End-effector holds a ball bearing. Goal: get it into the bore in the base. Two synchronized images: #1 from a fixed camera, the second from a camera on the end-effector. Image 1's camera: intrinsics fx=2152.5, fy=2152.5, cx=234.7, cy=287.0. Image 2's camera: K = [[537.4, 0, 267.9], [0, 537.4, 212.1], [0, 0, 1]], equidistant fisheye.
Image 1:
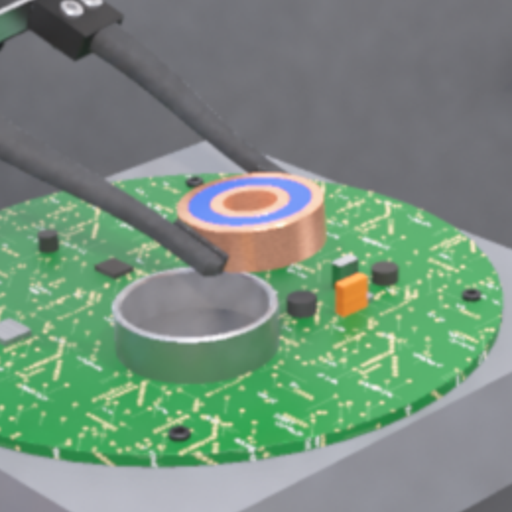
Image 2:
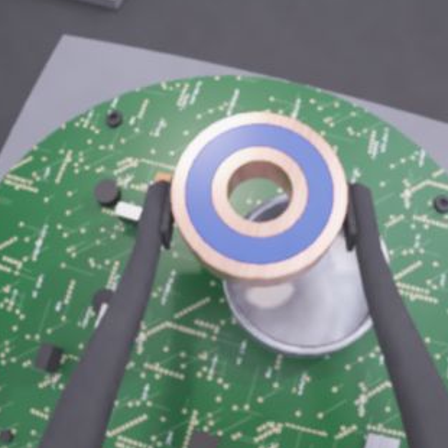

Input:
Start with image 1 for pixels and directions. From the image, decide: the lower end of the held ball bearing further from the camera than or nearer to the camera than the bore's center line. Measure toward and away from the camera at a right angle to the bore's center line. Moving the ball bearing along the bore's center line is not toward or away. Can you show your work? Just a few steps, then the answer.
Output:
Image 1: bottom at [254, 241], bore at [195, 301]
Image 2: bottom at [258, 207], bore at [307, 268]
Let g be the gap along the axis, d the offset away from image 1's camera, and s the offset to the right in image 1
s ≈ 14.6 mm
In image 1 it looks 13.3 mm out along the axis: 0.9 g + 0.44 d - 0.01 s = 13.3
In image 2 it looks 8.7 mm out along the axis: 0.27 g - 0.78 d + 0.56 s = 8.7
Solving: g = 13.1 mm, d = 3.8 mm
Answer: further

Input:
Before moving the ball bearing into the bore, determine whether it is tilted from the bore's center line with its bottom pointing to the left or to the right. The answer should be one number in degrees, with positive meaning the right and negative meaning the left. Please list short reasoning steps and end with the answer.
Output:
Bottom at [254, 241]
10 mm back along its center line: [250, 202]
If it were straight, that would be at [252, 202]
The difference has a component of 2.5 px to the left
At about 4.3 px/mm, that's 2.5 / 4.3 = 0.6 mm
Its upper end leans asin(0.6 / 10) = 3° that way, so its bottom points to the right
Answer: 3

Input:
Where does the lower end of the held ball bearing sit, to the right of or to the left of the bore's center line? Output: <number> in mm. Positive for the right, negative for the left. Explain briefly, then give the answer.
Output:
Bottom at [254, 241], bore at [195, 301]
Gap along the axis ≈ 13.0 mm
Pushed straight in, it lands at [256, 291]
Its miss has a component of 61.6 px to the right
Scale that way ≈ 4.23 px/mm
Offset = 61.6 / 4.23 = 14.6 mm
Answer: 14.6

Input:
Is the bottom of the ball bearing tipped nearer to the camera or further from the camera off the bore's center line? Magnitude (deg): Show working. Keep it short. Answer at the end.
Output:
Bottom at [254, 241]
10 mm back along its center line: [250, 202]
If it were straight, that would be at [252, 202]
The difference has a component of 0.4 px further from the camera
At about 1.73 px/mm, that's 0.4 / 1.73 = 0.2 mm
Its upper end leans asin(0.2 / 10) = 1° that way, so its bottom points nearer to the camera
Answer: 1 deg nearer
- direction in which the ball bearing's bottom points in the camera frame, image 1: [0.10, 0.90, 0.42]
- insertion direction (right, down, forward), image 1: [0.04, 0.90, 0.44]
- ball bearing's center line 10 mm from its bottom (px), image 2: [259, 191]
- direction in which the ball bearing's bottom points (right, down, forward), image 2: [-0.04, 0.30, 0.95]
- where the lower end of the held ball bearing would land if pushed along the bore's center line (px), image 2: [258, 227]

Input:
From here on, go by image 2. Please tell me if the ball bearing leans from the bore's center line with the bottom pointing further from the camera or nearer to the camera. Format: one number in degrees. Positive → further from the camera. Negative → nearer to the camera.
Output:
3

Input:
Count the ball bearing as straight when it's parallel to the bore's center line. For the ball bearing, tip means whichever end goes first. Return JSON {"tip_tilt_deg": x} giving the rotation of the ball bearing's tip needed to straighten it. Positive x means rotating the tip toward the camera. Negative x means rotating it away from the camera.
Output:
{"tip_tilt_deg": 3}

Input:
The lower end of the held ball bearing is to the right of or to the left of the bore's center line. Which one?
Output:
left

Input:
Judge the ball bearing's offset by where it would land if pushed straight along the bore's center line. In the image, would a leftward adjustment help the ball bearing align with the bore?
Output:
No
